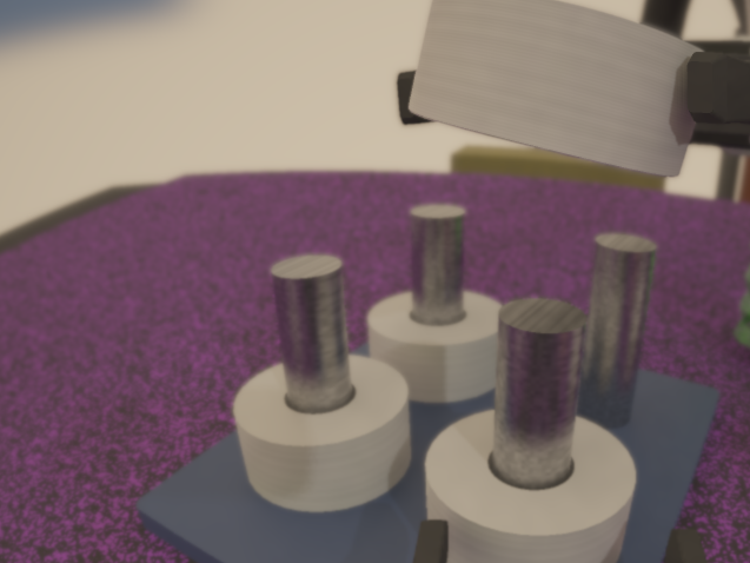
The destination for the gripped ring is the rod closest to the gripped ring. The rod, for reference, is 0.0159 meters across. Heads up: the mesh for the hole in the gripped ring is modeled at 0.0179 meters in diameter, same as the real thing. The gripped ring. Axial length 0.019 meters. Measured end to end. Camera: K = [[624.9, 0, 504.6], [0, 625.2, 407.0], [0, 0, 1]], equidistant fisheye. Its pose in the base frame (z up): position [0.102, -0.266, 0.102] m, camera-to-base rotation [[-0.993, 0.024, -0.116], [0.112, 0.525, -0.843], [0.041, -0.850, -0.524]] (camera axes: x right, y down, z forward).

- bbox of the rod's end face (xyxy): [498, 298, 587, 333]
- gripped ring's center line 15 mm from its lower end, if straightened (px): [550, 43]
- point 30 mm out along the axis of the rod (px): [554, 145]
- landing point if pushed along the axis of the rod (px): [533, 321]
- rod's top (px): [542, 314]
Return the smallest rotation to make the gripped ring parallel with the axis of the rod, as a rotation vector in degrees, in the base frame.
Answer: [0, 11, 0]
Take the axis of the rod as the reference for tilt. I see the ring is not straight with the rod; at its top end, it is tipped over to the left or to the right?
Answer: It is tipped to the right.
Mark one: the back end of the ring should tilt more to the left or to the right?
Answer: left
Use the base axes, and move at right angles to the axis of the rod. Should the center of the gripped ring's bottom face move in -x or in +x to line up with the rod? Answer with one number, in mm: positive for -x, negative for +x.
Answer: 2.0
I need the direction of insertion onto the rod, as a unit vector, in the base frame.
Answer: [0.00, 0.00, -1.00]
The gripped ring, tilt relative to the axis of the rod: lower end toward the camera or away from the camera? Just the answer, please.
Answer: toward
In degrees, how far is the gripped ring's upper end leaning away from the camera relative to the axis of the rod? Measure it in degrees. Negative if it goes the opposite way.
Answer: 2
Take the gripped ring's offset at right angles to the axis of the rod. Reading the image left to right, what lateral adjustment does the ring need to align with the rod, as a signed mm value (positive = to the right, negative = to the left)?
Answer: +1.5 mm
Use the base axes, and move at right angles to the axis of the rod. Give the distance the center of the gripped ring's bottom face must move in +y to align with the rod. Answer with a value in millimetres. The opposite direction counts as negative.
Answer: -2.9
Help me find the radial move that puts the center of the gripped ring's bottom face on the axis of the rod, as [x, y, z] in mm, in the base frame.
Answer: [-2.0, -2.9, 0.0]
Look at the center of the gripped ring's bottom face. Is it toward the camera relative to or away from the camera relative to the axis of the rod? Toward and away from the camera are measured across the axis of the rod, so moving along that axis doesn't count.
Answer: toward
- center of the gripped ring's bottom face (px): [545, 136]
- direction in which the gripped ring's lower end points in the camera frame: [-0.22, 0.84, 0.49]
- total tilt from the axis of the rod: 11°
